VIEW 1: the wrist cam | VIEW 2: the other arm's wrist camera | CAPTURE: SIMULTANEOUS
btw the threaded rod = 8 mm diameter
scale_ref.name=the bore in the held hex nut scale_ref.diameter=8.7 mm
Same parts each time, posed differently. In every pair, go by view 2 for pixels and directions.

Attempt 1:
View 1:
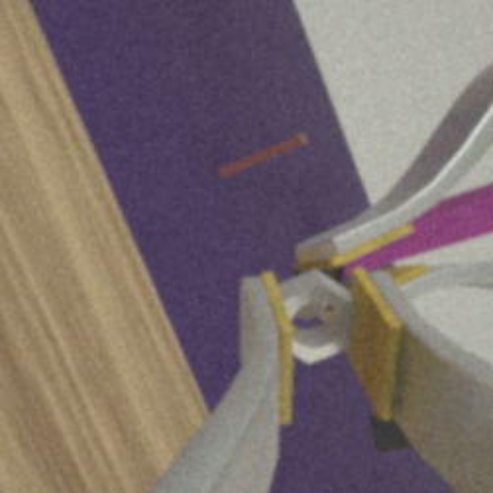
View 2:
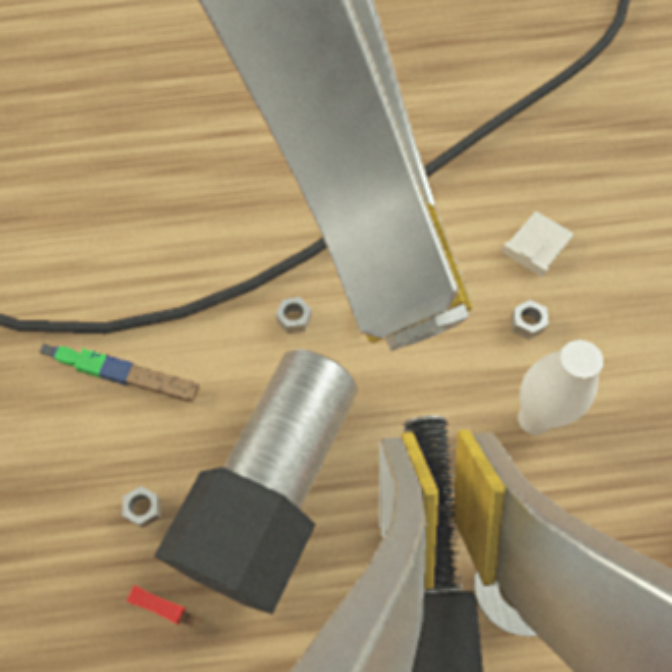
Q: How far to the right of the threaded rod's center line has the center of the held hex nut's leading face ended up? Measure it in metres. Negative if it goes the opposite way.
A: 0.002
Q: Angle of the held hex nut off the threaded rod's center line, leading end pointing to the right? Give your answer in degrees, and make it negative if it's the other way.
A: 16
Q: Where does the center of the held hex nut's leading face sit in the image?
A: (428, 335)
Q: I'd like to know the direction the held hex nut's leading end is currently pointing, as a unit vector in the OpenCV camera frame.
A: [0.36, 0.93, 0.01]

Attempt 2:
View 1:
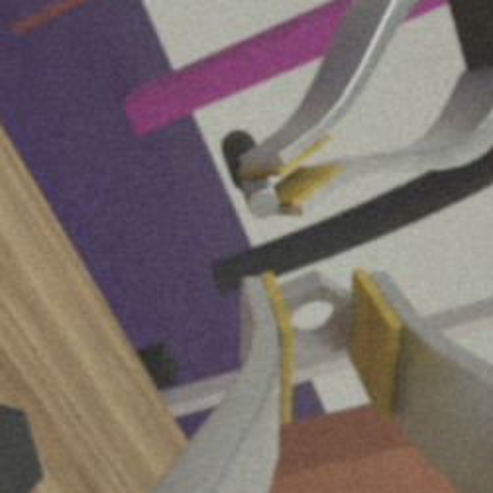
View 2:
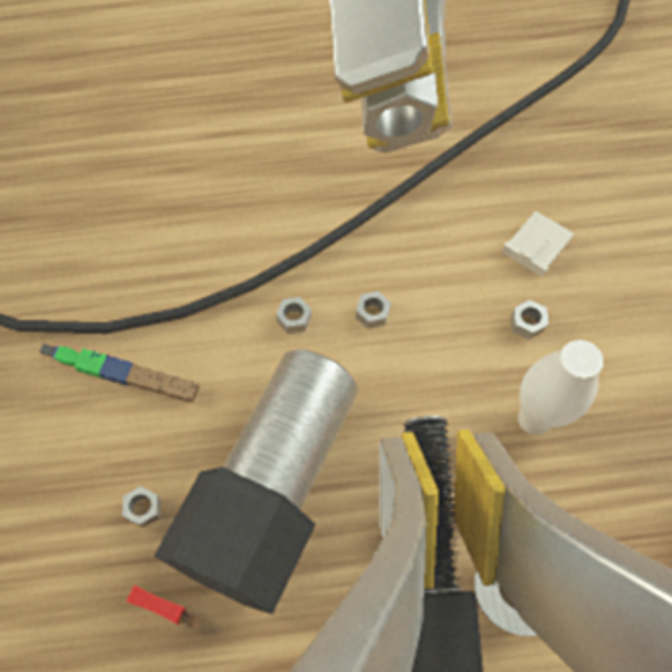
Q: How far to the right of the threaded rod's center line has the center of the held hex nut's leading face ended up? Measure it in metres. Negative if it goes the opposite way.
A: 0.000
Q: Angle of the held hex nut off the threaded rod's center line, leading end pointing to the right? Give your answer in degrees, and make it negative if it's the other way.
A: 0
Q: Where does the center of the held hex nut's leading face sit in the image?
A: (399, 121)
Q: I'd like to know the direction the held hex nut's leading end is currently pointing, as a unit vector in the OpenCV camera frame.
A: [0.05, 0.98, -0.18]

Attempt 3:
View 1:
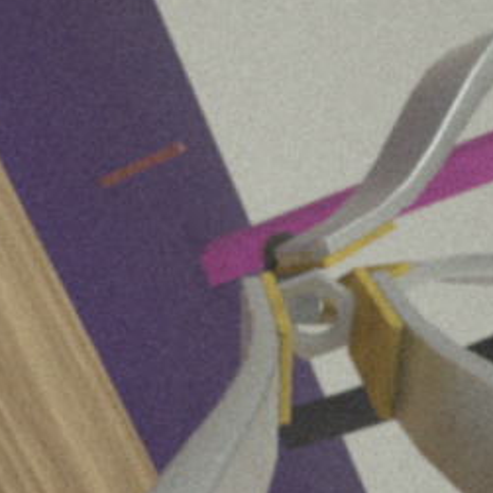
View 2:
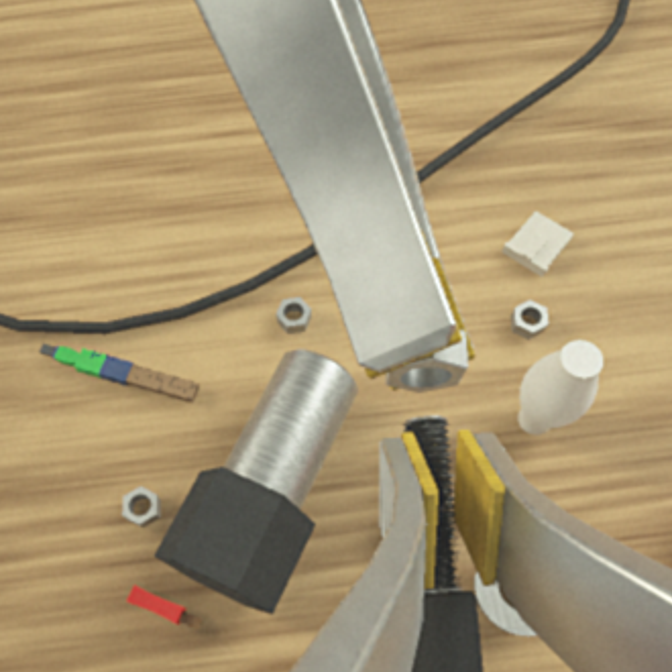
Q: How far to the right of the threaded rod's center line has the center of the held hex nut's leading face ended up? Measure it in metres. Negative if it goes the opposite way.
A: 0.001
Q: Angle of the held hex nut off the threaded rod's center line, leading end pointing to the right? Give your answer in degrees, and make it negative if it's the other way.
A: -1
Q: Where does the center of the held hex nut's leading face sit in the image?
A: (425, 377)
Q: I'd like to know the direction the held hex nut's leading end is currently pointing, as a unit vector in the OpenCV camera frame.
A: [0.00, 0.96, -0.29]

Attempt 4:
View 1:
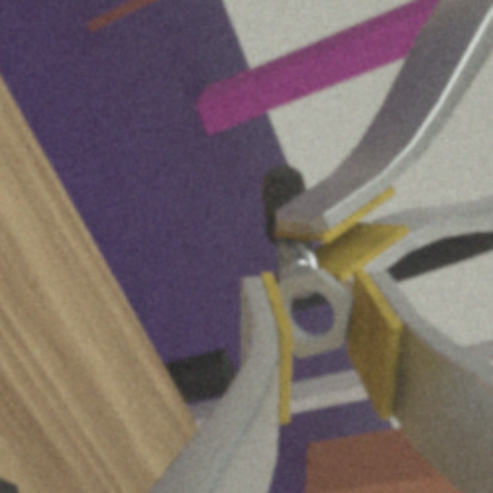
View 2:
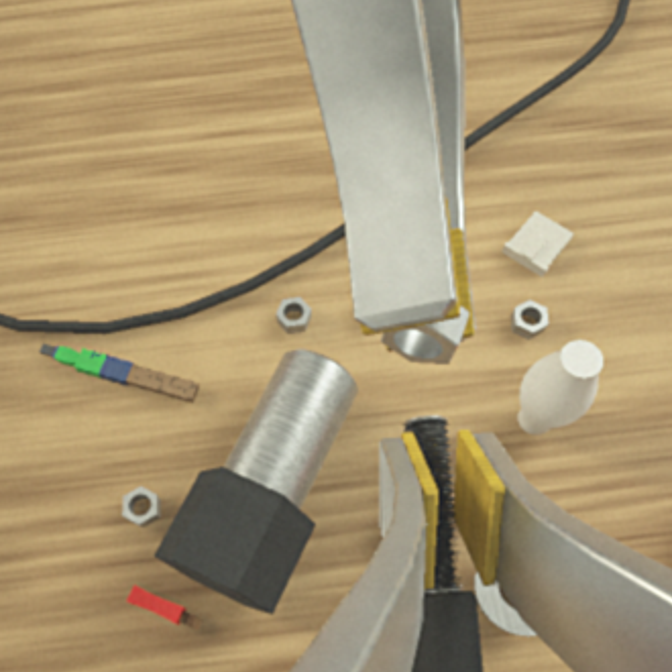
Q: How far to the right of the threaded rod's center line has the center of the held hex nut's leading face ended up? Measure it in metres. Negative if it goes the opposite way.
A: 0.000
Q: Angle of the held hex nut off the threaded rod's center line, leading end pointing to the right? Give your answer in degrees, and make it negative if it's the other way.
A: -21
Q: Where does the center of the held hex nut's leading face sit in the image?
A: (417, 344)
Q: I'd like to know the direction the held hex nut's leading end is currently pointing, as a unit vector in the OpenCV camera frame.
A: [-0.35, 0.89, -0.30]

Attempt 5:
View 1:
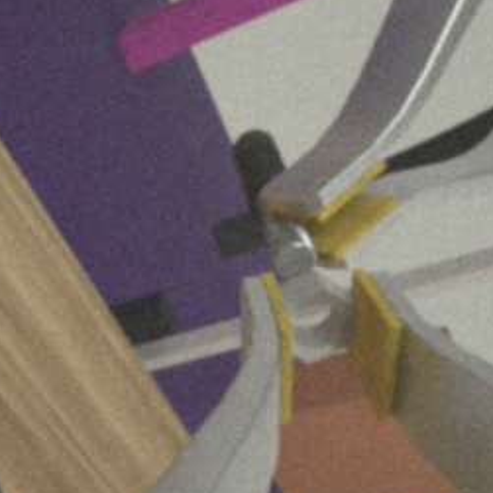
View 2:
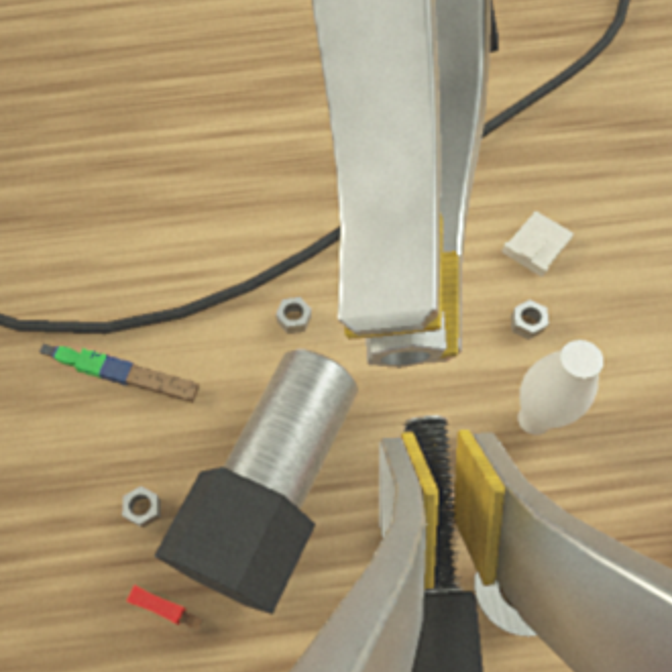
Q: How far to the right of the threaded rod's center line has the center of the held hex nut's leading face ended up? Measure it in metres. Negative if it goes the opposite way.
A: -0.002
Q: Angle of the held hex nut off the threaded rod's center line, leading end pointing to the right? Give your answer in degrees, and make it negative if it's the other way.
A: 0
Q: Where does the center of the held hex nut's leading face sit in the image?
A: (405, 358)
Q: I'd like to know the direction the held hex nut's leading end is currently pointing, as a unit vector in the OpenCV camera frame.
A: [0.05, 0.99, -0.13]
